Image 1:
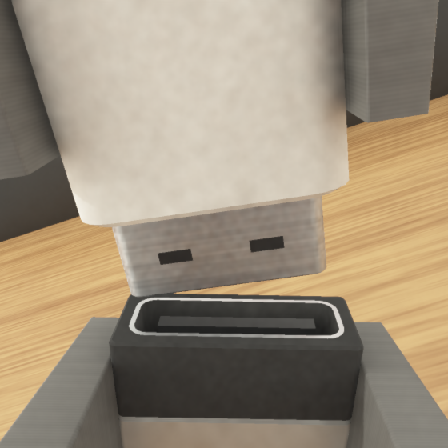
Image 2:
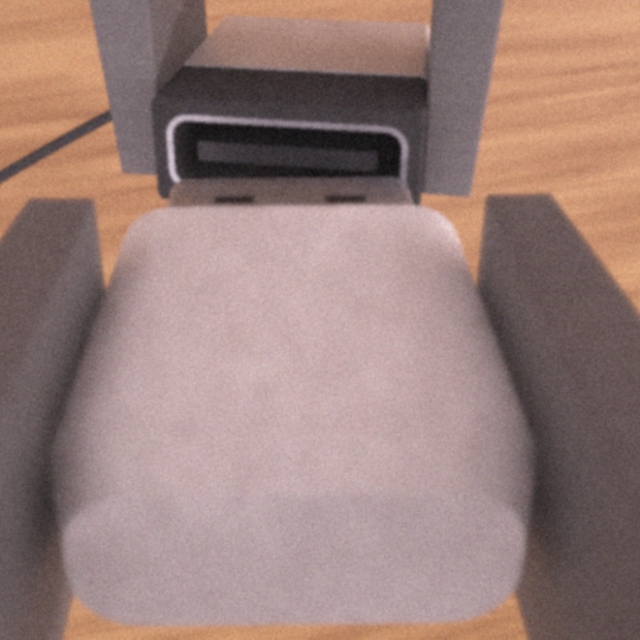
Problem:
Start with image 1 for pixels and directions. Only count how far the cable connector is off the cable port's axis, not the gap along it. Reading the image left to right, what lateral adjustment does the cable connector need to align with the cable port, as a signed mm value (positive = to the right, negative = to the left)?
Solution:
+1 mm

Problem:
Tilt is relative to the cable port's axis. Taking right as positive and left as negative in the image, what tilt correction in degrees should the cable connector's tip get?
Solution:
-10°

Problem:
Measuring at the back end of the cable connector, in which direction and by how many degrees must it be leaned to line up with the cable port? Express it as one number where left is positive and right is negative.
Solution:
-10°

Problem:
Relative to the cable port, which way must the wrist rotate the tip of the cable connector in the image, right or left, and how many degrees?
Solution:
Left, 10 degrees

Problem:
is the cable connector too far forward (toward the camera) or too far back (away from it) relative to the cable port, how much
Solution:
too far back, 4 mm

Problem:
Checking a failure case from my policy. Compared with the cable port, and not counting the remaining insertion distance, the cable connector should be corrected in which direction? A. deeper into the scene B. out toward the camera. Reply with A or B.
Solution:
B
